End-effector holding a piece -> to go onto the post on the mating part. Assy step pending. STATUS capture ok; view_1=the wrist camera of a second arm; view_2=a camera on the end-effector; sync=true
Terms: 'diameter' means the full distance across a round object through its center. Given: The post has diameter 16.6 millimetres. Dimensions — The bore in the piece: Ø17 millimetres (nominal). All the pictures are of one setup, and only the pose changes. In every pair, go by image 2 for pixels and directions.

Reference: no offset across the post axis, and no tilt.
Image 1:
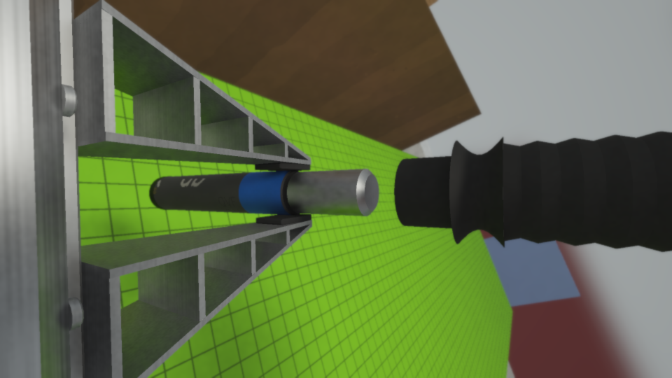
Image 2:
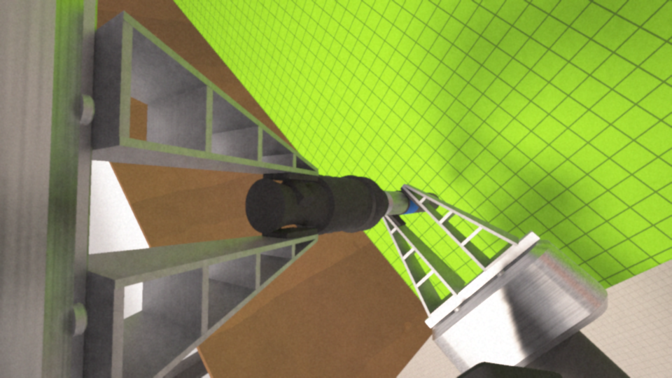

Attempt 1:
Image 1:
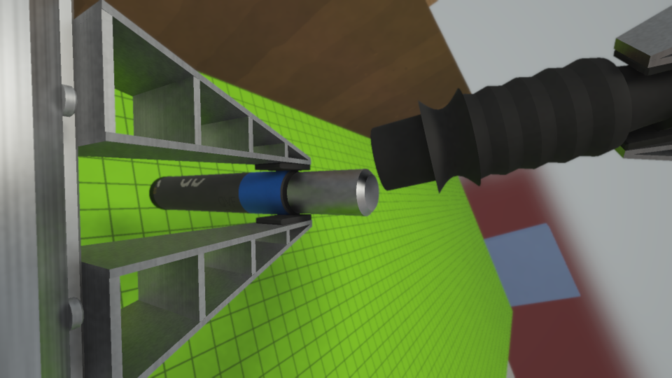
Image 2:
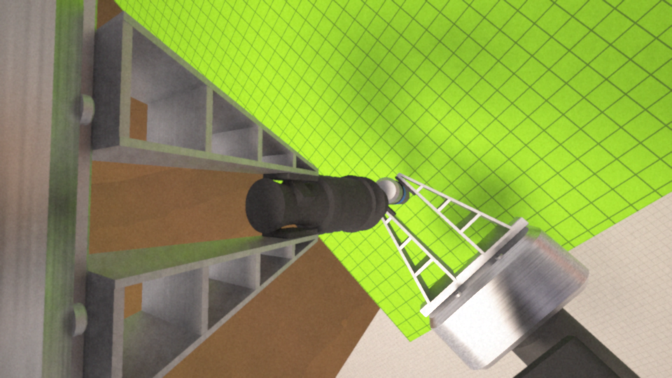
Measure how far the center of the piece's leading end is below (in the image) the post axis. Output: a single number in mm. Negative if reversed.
8.0
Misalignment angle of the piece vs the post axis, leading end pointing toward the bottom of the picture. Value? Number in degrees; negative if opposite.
0
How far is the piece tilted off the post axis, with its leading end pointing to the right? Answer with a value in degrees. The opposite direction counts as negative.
16
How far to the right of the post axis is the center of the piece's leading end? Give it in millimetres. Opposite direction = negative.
-7.8
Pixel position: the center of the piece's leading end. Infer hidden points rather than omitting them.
(372, 203)
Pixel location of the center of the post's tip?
(385, 190)

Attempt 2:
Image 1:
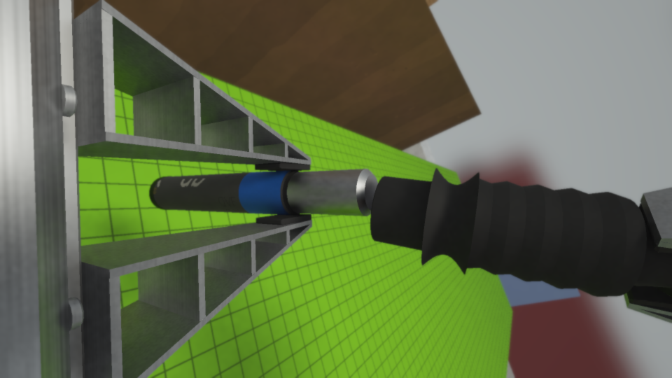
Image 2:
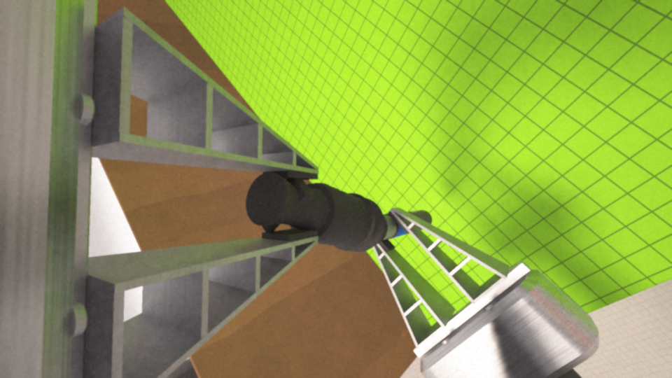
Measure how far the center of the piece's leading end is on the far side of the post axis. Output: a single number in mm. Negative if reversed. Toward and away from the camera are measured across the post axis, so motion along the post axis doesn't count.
-5.5
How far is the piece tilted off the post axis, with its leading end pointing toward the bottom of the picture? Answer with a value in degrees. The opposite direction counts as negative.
11
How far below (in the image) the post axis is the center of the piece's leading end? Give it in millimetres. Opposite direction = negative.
-1.3
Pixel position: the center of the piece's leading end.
(371, 227)
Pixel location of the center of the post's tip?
(366, 230)

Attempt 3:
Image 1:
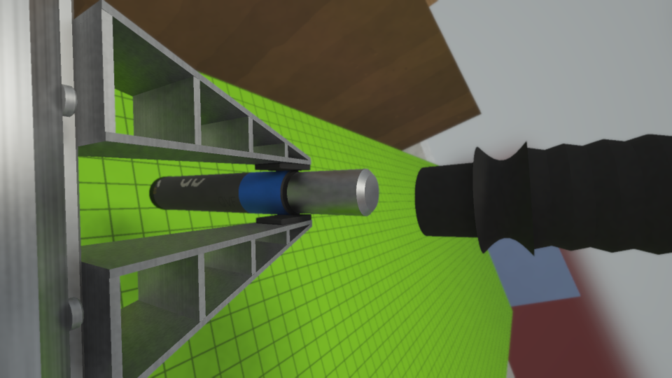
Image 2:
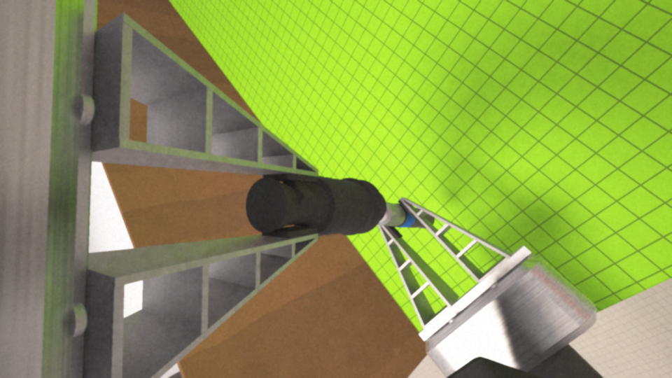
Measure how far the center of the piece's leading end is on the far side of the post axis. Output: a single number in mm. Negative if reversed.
-1.0
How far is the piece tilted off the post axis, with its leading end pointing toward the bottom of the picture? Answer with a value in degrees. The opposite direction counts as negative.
-4
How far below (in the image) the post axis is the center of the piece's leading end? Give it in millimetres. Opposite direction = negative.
-3.0
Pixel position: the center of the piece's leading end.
(369, 206)
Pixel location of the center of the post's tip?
(378, 212)

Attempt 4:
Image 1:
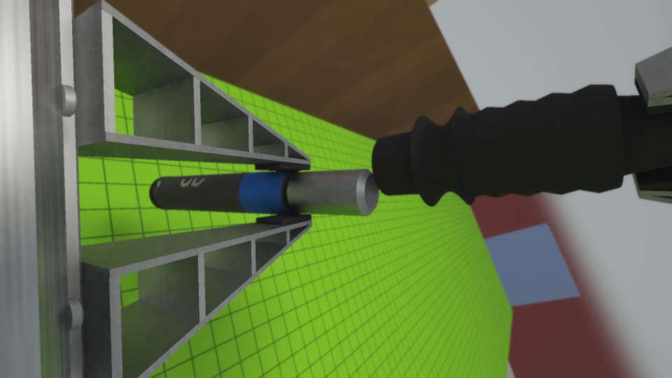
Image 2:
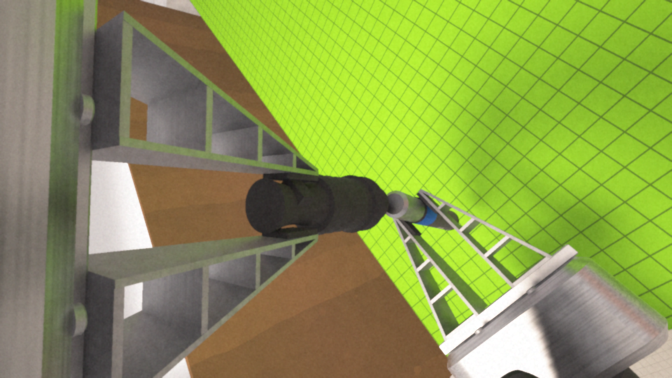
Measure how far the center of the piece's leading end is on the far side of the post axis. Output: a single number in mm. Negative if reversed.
13.0
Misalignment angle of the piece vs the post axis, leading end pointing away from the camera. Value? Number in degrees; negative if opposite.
5
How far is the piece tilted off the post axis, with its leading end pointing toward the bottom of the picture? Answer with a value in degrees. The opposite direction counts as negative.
-7
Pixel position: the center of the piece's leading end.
(372, 203)
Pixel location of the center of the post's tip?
(393, 203)

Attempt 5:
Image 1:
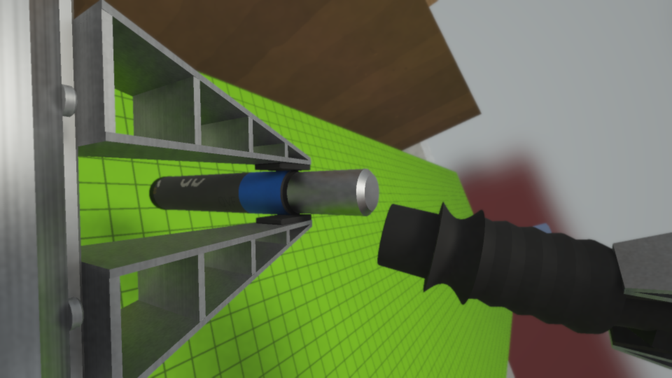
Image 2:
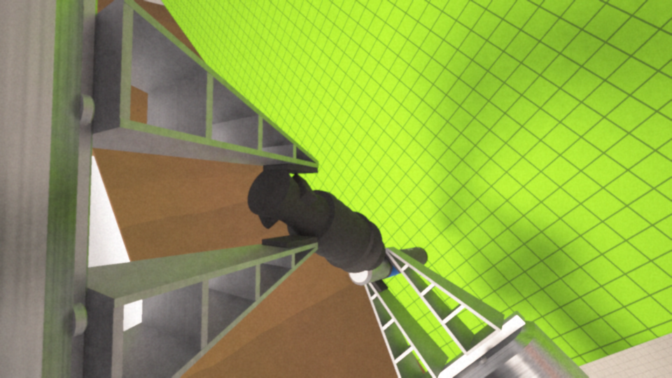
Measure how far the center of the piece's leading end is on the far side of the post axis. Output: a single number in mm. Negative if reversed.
-11.1
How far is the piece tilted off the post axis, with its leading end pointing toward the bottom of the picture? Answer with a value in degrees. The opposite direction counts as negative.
17
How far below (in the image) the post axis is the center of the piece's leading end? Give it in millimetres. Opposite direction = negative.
-9.9
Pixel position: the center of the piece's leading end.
(368, 252)
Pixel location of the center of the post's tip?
(358, 271)
